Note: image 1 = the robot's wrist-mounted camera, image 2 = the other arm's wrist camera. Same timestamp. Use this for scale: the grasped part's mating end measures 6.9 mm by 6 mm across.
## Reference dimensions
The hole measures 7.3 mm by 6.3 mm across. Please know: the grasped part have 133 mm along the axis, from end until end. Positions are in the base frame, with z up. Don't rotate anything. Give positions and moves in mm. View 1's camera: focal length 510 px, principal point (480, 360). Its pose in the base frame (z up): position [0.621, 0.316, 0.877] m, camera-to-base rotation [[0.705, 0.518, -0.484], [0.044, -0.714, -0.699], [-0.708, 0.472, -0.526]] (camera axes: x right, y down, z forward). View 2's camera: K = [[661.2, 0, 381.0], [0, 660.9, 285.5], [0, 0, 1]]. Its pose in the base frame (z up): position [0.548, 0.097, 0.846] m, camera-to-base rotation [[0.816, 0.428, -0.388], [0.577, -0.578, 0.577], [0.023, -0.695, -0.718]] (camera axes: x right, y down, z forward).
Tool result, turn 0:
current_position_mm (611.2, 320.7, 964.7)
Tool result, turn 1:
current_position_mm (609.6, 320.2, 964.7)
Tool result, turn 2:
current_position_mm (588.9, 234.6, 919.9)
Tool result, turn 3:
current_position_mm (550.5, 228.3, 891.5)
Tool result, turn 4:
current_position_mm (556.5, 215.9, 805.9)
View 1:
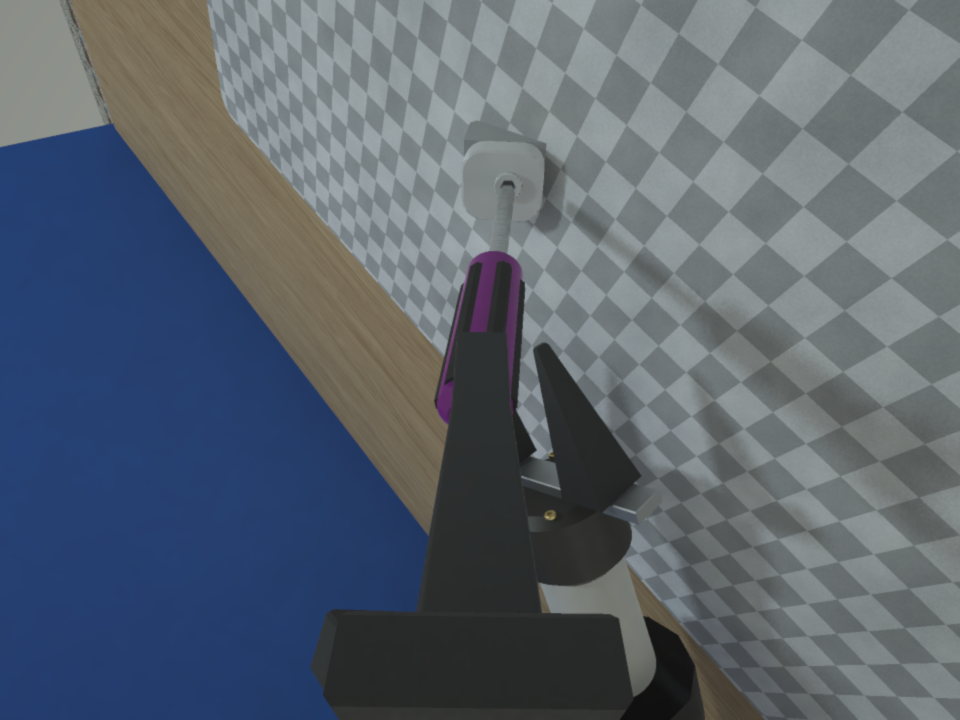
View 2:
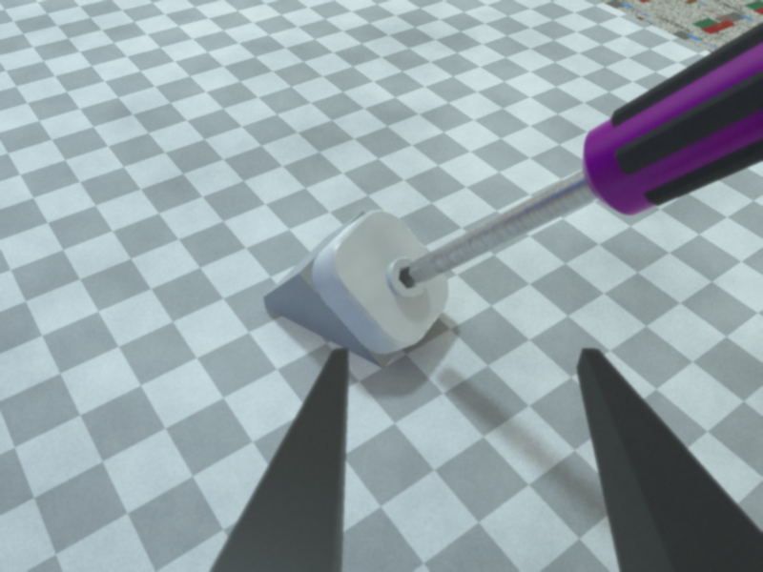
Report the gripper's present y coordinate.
215.9

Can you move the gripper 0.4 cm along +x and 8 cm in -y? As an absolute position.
(560.5, 135.9, 805.9)

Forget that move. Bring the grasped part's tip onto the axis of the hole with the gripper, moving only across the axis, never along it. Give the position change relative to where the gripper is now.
(0.0, 0.0, 0.0)
